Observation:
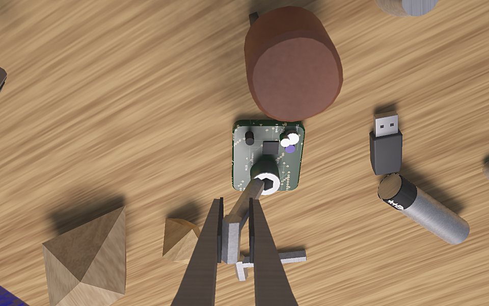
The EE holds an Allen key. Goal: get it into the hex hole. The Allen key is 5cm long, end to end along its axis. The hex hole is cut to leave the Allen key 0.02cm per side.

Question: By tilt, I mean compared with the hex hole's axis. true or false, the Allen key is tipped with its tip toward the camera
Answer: false
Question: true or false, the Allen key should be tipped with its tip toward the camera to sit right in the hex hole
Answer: true
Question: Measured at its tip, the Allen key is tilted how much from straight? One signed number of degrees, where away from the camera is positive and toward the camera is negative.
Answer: +17°
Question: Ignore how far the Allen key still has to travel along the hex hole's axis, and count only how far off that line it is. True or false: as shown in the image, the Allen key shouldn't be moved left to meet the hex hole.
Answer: True
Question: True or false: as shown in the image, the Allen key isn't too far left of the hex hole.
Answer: False
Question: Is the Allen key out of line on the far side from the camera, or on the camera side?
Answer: On the camera side, 7.2 mm.
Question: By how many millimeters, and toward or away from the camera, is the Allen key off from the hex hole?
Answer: 7.2 mm toward the camera.
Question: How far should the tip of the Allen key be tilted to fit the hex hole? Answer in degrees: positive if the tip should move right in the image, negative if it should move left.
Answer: -16°
